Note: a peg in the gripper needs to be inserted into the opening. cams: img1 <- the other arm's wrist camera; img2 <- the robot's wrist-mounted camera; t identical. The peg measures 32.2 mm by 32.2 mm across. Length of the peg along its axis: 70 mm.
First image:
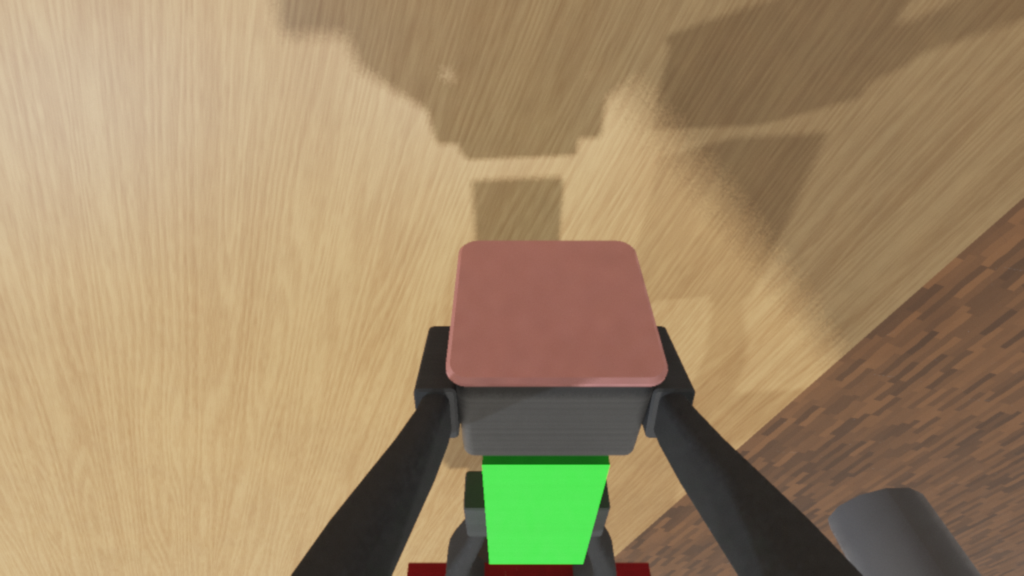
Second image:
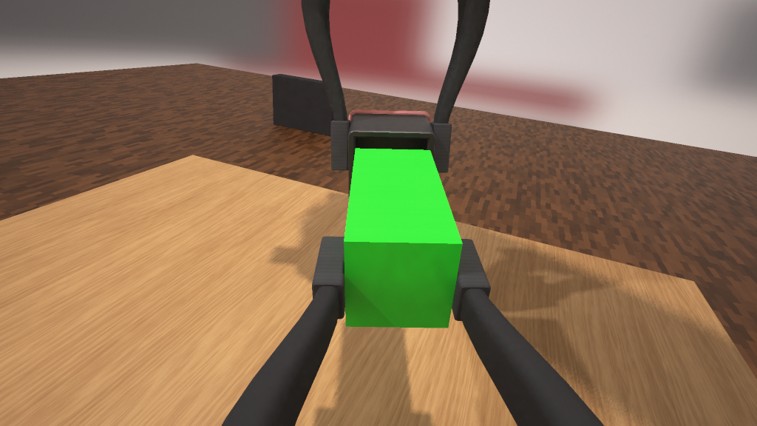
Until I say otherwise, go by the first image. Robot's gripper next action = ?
It's lined up and straight, so push it straight in.
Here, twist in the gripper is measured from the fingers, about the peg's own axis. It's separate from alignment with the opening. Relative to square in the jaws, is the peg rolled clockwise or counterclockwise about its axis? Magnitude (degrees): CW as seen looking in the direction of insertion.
0°
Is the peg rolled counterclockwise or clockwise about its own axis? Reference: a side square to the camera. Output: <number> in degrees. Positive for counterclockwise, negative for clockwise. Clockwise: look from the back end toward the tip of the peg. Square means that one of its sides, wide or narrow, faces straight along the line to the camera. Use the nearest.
-7
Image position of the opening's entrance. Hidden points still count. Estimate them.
(545, 384)
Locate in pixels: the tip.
(543, 409)
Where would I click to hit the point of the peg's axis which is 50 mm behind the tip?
(536, 491)
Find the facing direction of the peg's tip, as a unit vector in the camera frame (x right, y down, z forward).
[0.00, -0.72, -0.69]
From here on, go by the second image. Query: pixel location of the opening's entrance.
(390, 172)
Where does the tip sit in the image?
(391, 183)
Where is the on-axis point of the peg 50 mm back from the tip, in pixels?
(396, 247)
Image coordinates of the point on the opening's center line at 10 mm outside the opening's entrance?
(391, 181)
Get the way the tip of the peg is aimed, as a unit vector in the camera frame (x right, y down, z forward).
[0.00, -0.50, 0.86]
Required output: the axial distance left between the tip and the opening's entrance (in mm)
12 mm
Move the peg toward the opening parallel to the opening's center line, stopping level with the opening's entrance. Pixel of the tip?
(390, 172)
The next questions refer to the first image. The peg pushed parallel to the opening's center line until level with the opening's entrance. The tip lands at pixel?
(545, 384)
